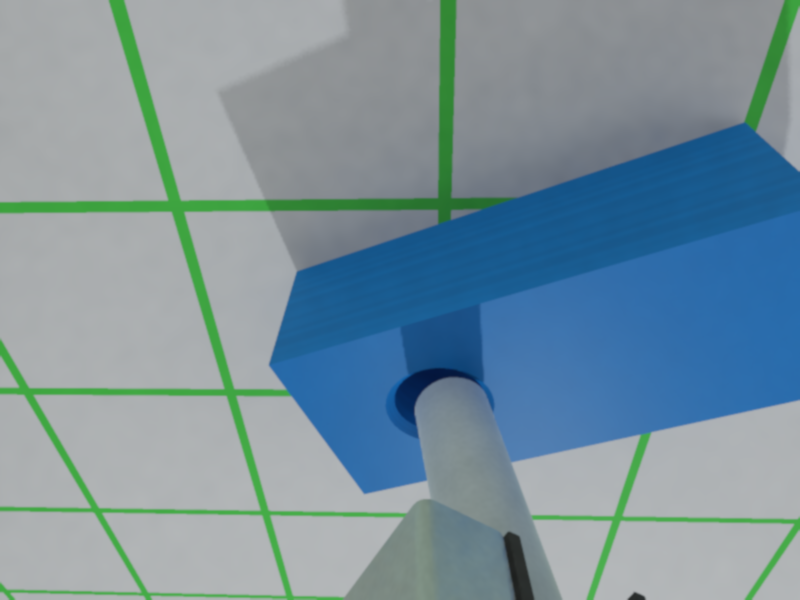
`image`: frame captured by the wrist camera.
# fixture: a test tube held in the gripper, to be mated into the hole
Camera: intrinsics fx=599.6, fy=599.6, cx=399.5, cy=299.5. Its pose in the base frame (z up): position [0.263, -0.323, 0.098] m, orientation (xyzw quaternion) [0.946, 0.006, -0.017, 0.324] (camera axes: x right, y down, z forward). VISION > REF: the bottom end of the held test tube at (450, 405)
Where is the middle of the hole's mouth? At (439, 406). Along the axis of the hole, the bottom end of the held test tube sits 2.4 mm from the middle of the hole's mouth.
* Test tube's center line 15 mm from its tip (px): (467, 466)
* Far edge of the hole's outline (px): (440, 436)
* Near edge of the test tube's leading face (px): (449, 377)
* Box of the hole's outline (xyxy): [394, 374, 485, 436]
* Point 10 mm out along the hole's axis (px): (440, 453)
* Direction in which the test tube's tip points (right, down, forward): [-0.09, -0.44, 0.89]
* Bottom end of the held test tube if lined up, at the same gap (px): (440, 417)
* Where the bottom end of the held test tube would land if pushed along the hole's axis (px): (450, 394)
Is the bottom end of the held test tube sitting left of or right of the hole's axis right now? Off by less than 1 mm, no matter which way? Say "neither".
Right
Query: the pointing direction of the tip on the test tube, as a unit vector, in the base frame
[-0.12, -0.20, -0.97]
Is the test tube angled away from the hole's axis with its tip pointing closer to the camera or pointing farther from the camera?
Farther
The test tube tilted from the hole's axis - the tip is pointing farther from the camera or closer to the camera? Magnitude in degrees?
11.1° farther
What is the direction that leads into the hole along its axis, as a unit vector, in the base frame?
[0.00, 0.00, -1.00]
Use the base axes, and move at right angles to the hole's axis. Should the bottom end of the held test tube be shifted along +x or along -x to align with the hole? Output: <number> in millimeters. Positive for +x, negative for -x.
-1.7
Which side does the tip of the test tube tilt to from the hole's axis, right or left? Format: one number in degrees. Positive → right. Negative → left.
-7.9
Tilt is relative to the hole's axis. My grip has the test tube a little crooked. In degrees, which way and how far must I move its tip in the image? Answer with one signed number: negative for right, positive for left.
-7.9°
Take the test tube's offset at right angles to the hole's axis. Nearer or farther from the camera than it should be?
nearer
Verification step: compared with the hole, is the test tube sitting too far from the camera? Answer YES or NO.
NO
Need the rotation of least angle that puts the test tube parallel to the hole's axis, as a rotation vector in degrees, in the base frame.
[12, -7, 0]
